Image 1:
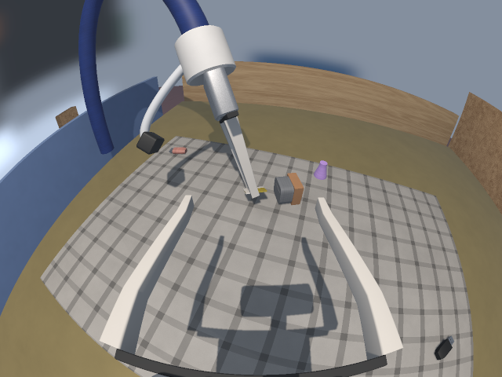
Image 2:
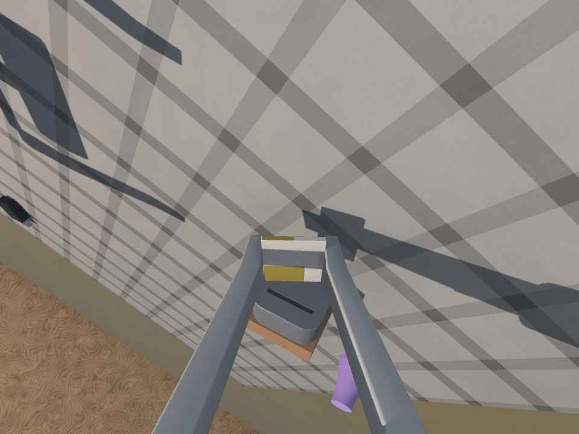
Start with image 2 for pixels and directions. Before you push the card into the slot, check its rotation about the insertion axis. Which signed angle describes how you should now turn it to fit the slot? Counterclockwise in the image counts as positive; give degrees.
-26°
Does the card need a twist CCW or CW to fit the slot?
It needs a 26° twist CW.
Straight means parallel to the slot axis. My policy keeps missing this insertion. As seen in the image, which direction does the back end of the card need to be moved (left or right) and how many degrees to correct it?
Right, 3 degrees
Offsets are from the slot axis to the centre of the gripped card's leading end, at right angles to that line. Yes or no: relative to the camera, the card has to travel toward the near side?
Yes
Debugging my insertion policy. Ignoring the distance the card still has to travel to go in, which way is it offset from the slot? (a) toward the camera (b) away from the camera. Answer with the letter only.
b
